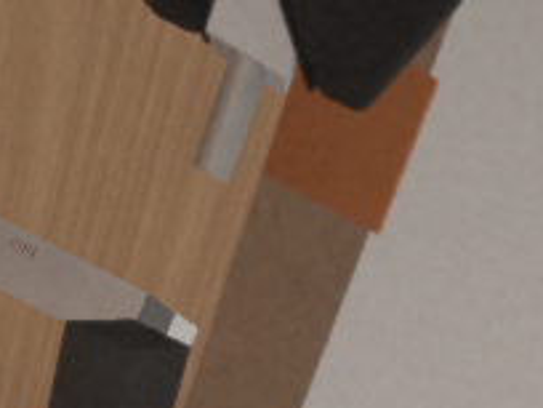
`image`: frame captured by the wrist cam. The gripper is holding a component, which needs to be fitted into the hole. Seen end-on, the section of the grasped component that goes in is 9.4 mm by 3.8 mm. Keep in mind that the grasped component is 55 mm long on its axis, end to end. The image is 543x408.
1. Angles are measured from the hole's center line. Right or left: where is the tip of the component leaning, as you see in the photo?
left
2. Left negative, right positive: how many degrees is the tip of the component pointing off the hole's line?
-5.0°
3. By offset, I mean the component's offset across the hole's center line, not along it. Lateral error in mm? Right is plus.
4 mm
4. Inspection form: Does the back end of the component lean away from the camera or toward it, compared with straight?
The back end leans 3.4° away from the camera.
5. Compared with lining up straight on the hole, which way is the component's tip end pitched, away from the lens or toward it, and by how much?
Toward the lens, 3.4°
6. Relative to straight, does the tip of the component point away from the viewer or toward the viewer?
toward
